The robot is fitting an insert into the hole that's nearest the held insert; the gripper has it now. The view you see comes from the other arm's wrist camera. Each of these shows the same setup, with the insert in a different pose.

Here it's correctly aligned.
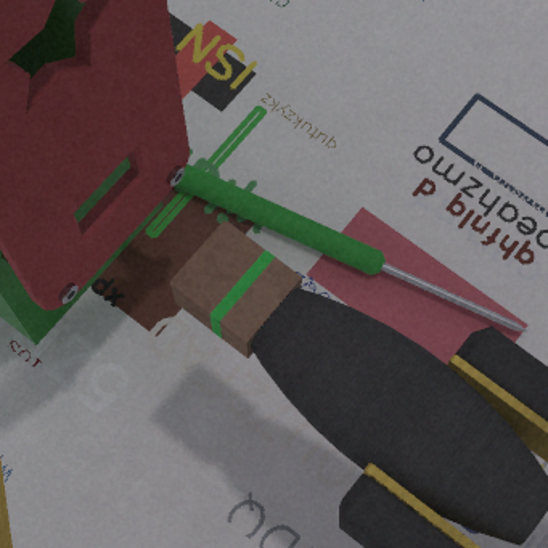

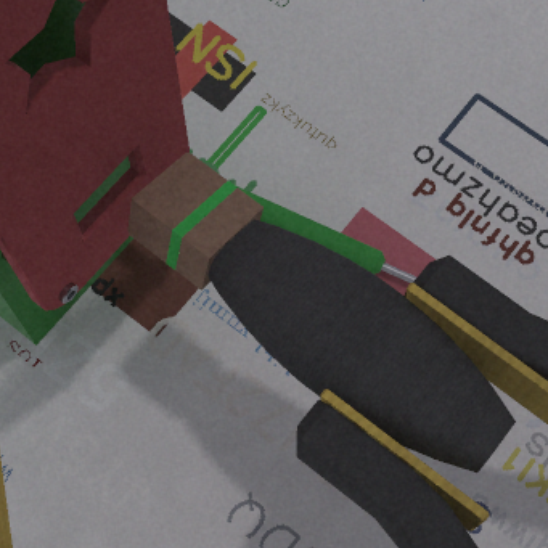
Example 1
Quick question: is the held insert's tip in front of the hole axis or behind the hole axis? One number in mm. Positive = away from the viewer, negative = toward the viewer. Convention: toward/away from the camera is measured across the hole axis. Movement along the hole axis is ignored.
-3
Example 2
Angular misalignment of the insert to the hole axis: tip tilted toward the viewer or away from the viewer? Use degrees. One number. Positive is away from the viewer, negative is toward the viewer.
0
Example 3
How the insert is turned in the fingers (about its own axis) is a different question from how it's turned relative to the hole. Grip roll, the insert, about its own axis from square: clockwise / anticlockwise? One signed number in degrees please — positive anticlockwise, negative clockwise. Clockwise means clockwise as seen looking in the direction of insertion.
-17
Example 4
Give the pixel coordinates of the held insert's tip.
(156, 191)

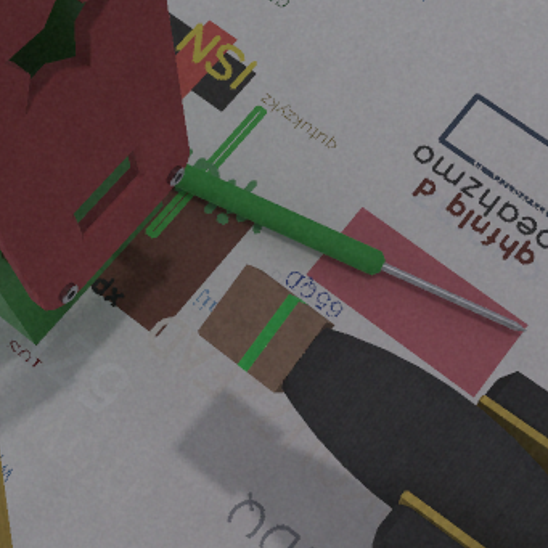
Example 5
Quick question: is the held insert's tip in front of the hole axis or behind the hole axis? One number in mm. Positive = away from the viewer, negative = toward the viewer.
2
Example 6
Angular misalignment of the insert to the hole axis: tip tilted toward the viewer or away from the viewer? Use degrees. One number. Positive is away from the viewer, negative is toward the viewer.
0
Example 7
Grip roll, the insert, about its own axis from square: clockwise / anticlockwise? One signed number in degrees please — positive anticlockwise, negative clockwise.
31
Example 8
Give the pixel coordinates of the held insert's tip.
(228, 299)

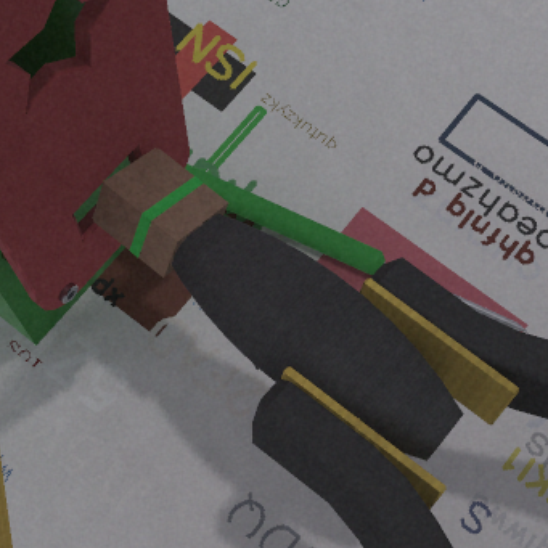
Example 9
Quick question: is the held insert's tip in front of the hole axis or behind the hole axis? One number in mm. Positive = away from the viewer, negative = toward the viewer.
1
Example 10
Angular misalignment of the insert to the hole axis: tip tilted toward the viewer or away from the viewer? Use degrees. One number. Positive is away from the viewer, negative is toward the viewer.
-1
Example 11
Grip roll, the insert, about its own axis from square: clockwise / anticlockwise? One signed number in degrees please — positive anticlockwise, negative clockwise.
-14
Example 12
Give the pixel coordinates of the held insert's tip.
(123, 182)

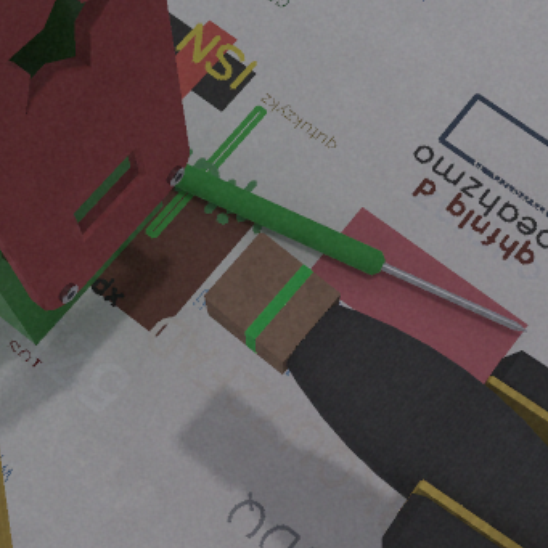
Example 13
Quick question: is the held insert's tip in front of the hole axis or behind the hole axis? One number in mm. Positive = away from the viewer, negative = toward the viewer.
-6
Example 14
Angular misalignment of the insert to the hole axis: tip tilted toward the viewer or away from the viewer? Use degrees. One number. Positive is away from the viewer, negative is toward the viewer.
-2
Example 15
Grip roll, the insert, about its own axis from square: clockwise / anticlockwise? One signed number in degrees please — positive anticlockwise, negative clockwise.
18
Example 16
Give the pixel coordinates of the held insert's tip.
(232, 272)

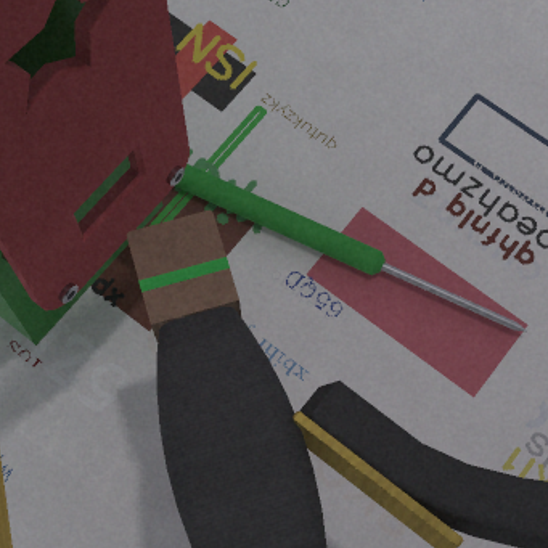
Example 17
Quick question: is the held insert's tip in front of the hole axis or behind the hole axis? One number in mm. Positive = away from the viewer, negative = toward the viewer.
-5
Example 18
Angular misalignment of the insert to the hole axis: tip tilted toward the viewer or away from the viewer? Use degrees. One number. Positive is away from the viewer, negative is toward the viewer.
12
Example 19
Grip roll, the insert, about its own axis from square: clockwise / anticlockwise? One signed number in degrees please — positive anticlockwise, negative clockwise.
-1
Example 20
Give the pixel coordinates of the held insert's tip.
(171, 232)

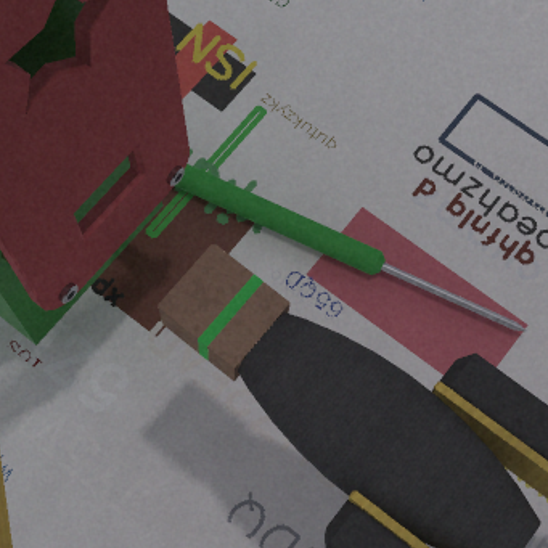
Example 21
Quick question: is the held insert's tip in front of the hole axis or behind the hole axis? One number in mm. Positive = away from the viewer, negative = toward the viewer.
0
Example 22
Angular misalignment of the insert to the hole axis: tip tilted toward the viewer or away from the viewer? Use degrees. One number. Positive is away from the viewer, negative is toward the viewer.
-3
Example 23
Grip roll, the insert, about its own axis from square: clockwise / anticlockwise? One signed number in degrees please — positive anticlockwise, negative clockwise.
0
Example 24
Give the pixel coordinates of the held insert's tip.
(186, 282)

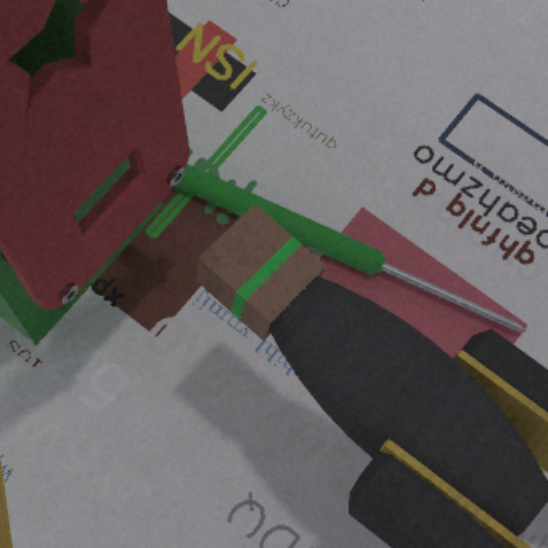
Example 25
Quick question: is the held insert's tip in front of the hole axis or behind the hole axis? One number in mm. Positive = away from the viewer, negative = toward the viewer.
5
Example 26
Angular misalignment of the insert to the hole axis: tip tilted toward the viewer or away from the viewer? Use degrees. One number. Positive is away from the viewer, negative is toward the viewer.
-3
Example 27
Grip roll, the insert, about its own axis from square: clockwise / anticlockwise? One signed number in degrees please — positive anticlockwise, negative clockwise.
9
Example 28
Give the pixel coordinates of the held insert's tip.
(224, 241)
